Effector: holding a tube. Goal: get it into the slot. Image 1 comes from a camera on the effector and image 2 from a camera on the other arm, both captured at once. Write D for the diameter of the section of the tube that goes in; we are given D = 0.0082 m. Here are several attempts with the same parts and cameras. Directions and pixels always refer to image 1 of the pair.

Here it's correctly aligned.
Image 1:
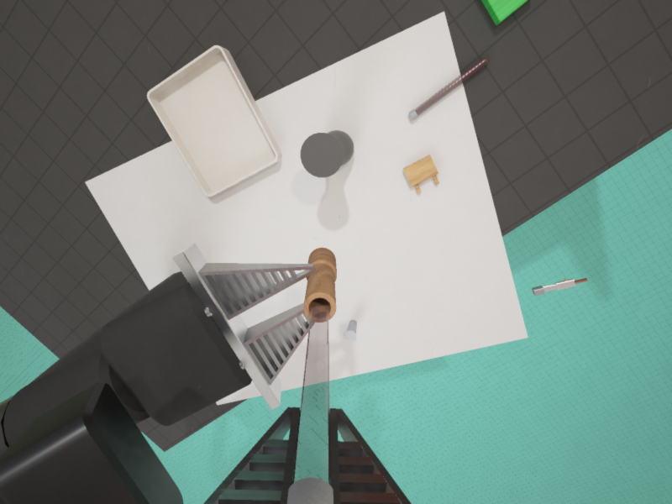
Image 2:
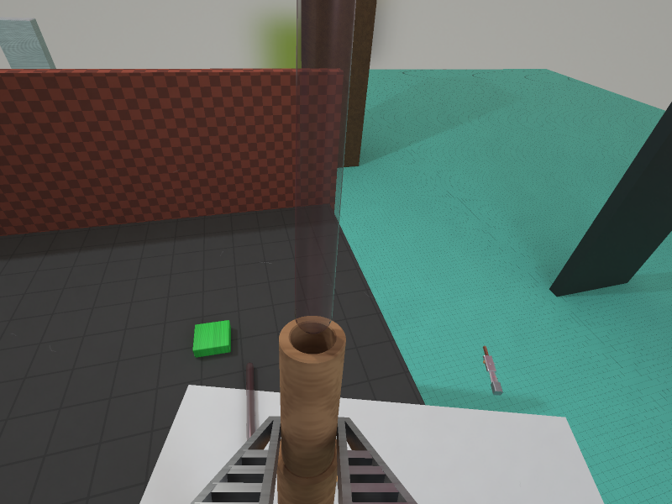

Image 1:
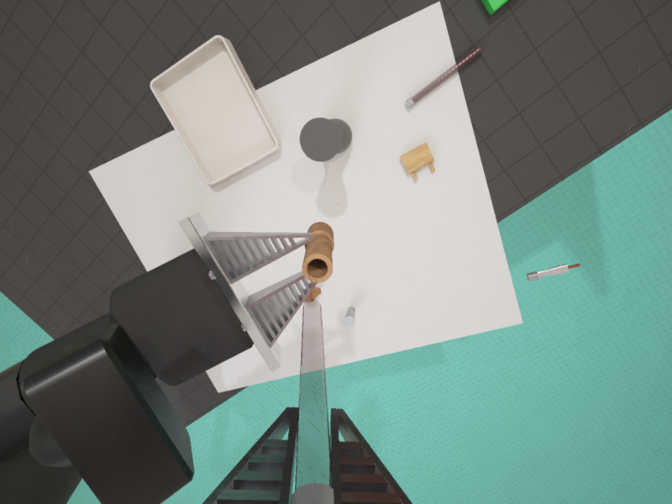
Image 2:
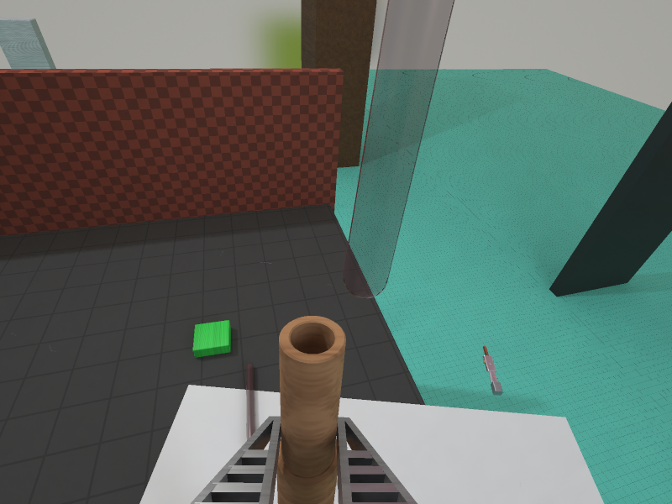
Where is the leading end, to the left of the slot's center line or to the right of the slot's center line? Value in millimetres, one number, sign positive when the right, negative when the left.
-0.9
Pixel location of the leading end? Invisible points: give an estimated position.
(312, 303)
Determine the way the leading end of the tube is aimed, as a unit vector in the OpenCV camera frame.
[-0.07, -0.33, 0.94]

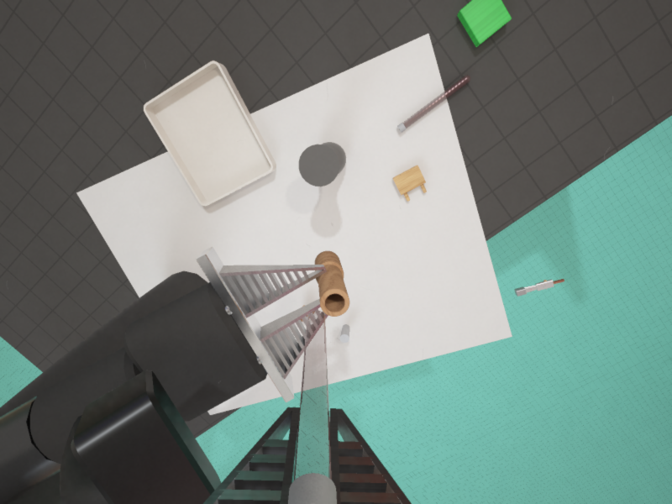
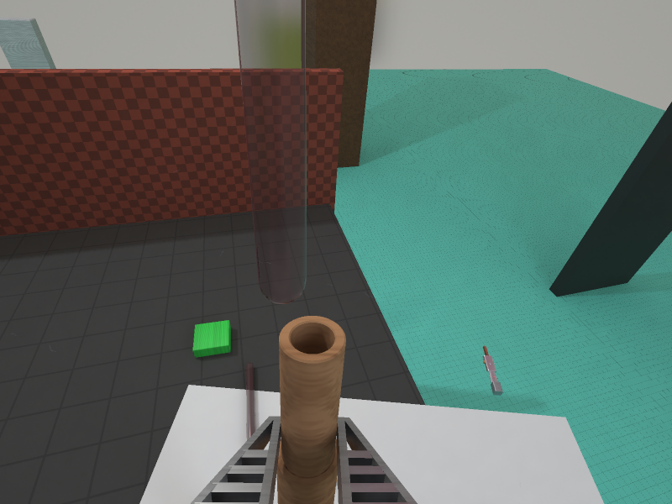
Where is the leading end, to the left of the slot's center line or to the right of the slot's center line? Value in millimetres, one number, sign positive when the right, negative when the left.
-9.6
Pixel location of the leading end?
(316, 315)
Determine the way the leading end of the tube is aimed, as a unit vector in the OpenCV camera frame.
[-0.05, -0.24, 0.97]

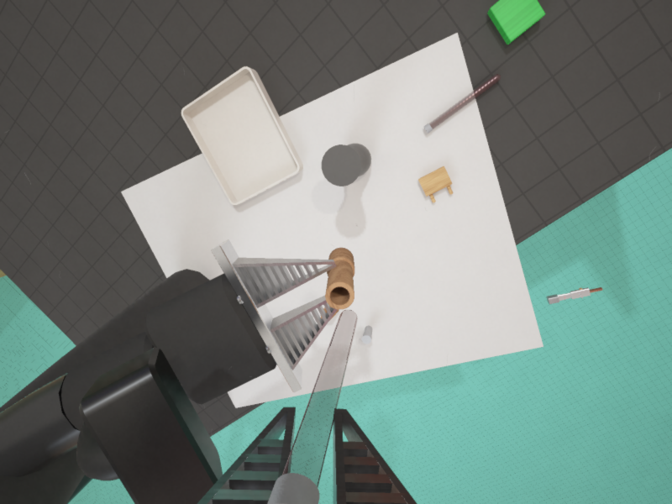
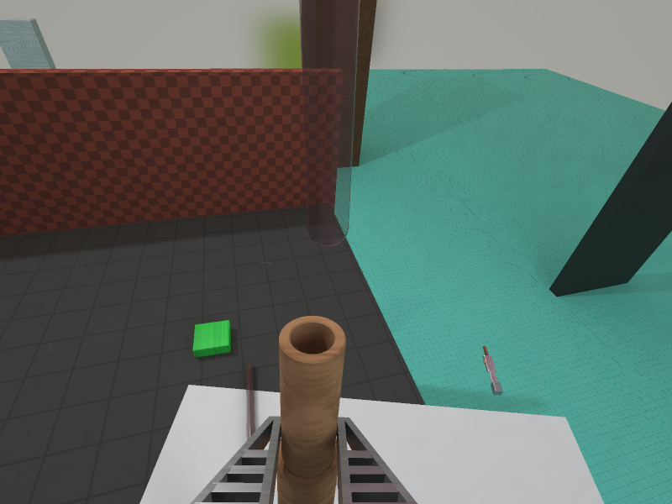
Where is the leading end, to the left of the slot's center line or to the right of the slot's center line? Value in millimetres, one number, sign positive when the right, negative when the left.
+4.7
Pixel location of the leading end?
(349, 314)
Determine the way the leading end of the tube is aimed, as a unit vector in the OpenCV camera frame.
[0.16, -0.25, 0.95]
